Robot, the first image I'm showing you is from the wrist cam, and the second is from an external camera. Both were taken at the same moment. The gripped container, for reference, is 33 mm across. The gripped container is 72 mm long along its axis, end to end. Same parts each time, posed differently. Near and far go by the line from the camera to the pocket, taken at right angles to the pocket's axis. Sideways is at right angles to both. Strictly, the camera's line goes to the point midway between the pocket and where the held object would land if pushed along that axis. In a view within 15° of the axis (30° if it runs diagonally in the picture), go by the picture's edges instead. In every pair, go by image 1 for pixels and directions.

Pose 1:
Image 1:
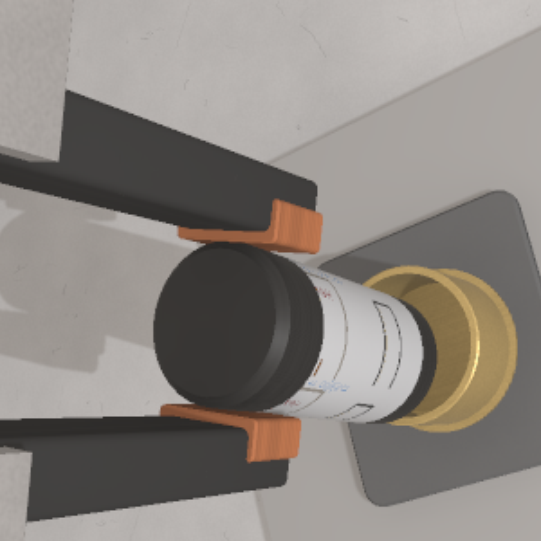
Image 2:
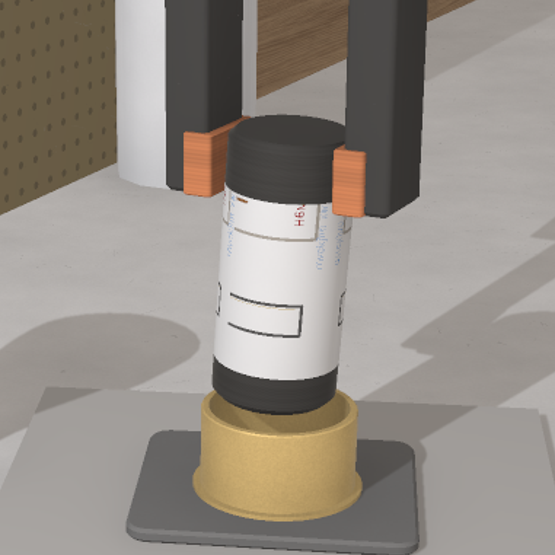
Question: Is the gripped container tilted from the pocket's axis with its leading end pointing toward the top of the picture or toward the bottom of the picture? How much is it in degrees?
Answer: Down, 3°
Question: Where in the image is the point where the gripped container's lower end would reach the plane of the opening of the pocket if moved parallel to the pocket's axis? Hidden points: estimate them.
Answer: x=383, y=360
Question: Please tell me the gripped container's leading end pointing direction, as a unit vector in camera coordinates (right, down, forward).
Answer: [0.49, 0.08, 0.87]
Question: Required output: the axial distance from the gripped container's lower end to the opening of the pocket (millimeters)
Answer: 1 mm

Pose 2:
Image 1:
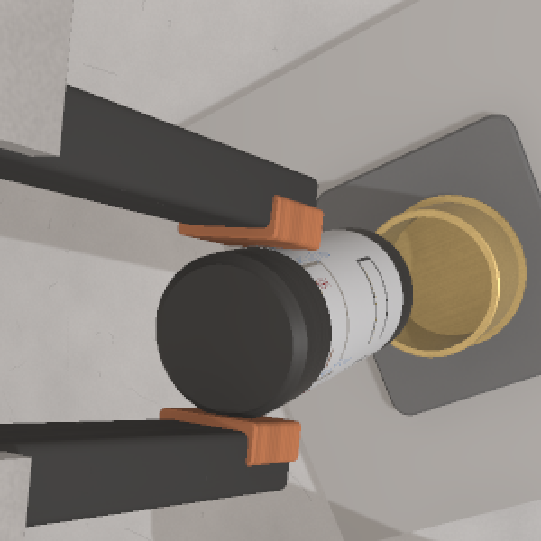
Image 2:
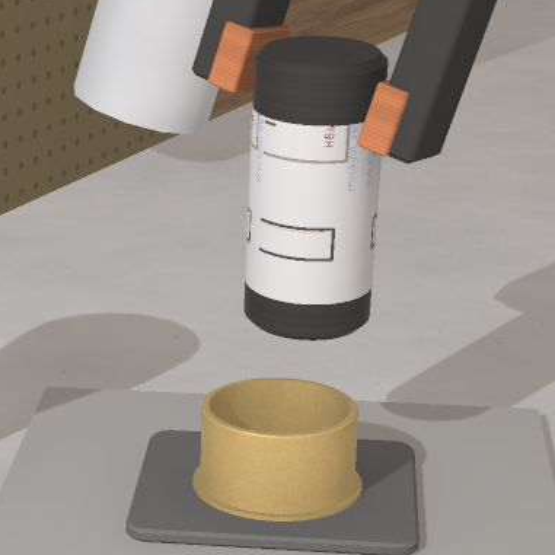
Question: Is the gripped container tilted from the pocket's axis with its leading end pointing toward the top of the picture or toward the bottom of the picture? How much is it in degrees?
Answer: Down, 1°
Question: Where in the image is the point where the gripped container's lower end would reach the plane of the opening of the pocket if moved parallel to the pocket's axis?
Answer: x=383, y=278
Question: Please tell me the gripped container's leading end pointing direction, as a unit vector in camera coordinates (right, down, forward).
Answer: [0.36, -0.22, 0.91]
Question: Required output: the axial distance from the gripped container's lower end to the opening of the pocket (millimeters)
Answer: 21 mm

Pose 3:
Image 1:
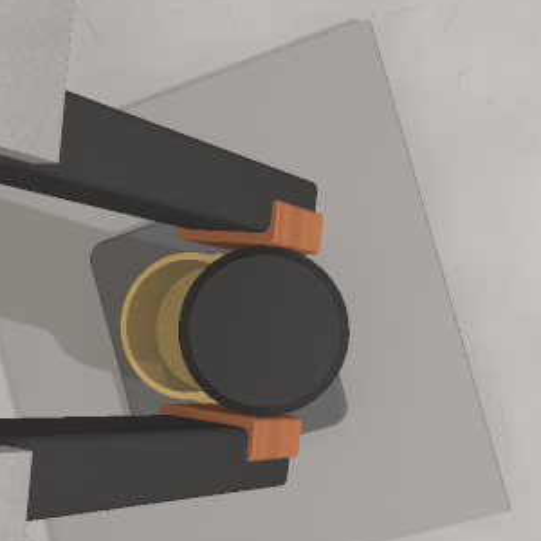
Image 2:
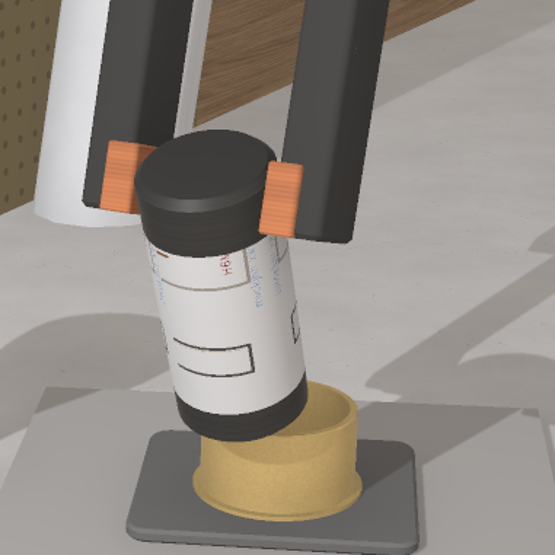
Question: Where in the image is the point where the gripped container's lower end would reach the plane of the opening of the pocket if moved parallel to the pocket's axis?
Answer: x=263, y=333
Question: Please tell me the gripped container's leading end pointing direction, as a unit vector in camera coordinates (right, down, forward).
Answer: [-0.12, -0.06, 0.99]
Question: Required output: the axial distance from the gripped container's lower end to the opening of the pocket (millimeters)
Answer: 8 mm
